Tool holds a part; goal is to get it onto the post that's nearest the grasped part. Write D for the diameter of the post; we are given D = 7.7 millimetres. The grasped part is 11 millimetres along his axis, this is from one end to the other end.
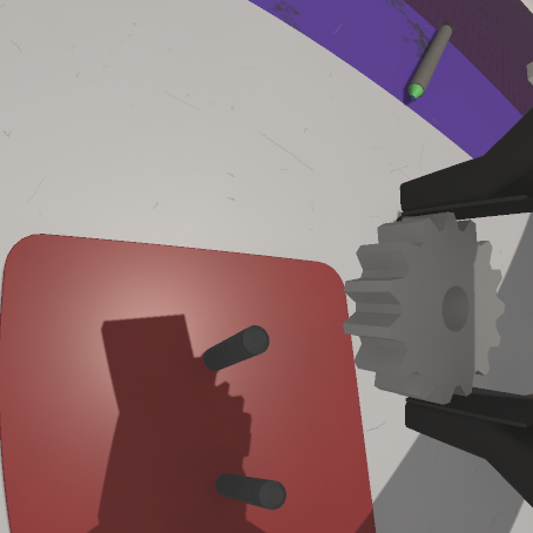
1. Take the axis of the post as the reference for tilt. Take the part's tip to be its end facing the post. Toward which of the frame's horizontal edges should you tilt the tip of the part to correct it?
Toward the bottom edge
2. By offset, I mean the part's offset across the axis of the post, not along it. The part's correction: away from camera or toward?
Toward the camera.
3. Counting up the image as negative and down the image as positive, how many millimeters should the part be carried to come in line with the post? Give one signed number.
-6 mm
